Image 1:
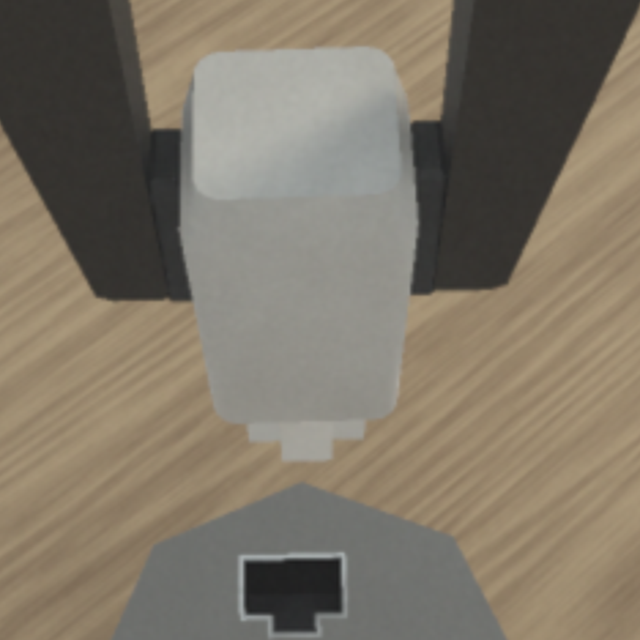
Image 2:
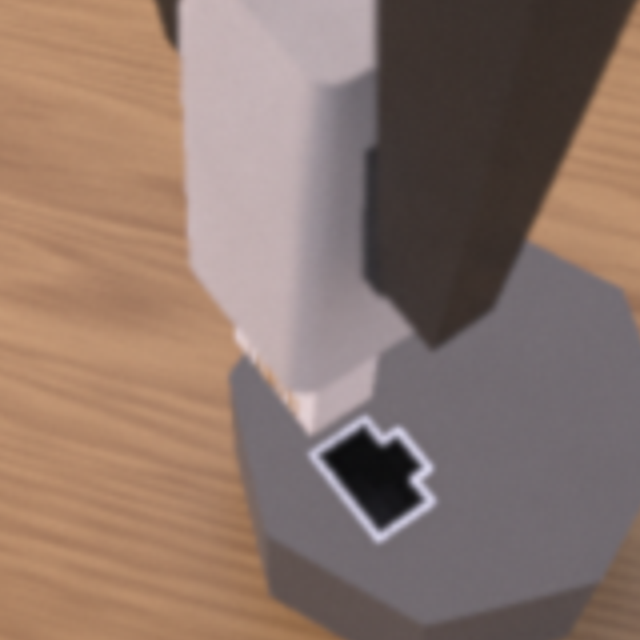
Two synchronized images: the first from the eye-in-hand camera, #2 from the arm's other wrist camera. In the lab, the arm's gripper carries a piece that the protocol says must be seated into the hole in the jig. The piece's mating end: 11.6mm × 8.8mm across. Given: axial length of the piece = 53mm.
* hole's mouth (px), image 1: (293, 586)
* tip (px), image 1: (305, 410)
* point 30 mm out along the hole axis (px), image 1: (287, 499)
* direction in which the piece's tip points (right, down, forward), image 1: [0.03, 0.47, 0.88]
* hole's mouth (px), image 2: (371, 478)
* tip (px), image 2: (302, 369)
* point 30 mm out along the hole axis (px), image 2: (386, 359)
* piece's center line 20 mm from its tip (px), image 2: (312, 255)
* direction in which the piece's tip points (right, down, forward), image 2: [-0.03, 0.57, 0.82]
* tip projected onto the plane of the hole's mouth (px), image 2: (301, 502)
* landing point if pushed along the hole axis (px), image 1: (309, 521)
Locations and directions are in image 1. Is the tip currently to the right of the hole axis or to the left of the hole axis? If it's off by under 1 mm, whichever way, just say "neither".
right
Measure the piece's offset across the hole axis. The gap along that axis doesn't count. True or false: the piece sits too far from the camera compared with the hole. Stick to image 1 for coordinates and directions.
True
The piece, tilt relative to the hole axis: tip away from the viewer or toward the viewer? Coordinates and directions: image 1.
away
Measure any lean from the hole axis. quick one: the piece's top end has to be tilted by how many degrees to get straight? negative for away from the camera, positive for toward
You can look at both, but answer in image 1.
-2°
